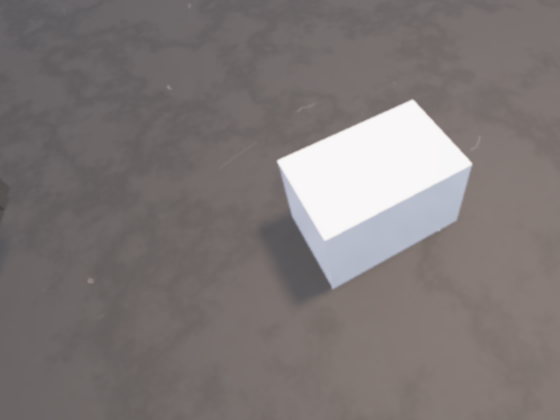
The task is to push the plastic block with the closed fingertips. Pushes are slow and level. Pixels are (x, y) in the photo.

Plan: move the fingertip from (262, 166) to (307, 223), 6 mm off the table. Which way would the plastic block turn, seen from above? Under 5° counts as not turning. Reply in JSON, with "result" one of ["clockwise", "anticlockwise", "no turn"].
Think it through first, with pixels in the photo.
In the photo, it goes mostly down.
The center of mass is at (373, 192). Projected to the push's height, it's at (373, 211).
The push's line passes left of the center of mass.
Pushing down, left of the center of mass, turns it counterclockwise.
Answer: {"result": "anticlockwise"}
